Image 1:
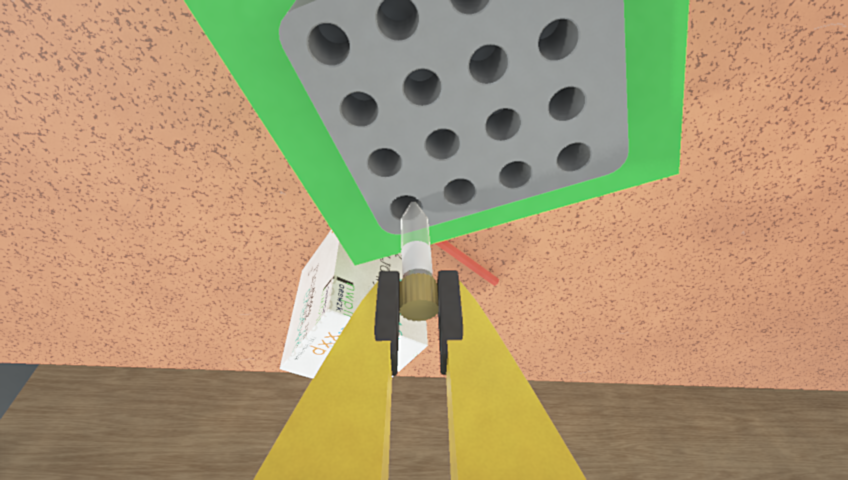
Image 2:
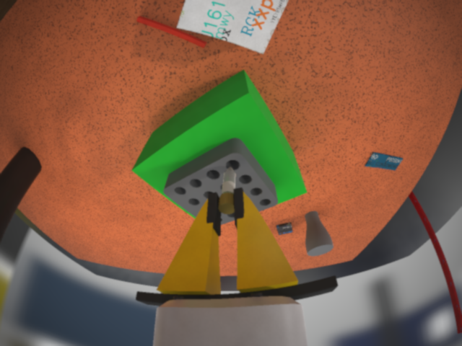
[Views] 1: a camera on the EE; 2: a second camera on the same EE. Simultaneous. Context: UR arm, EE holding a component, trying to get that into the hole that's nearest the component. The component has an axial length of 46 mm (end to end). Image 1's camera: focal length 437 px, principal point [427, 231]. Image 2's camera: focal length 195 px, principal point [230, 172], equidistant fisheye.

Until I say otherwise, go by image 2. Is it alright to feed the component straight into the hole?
Not yet. Tilt the component's back end 2.1 degrees to the right and 6.0 degrees further from the camera, pivoting on its leading end. Move the component 2 mm to the right and 3 mm nearer to the camera. Then push it straight in.
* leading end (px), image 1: [413, 204]
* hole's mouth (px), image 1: [406, 208]
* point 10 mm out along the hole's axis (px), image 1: [406, 225]
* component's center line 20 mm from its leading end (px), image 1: [415, 245]
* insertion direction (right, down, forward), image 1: [-0.05, -0.65, 0.76]
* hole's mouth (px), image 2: [232, 165]
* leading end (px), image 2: [230, 168]
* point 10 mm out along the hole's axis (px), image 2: [232, 173]
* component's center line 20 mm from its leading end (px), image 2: [229, 183]
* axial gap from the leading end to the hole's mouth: 0 mm
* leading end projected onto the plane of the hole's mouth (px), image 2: [230, 167]
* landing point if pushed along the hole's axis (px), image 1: [413, 203]
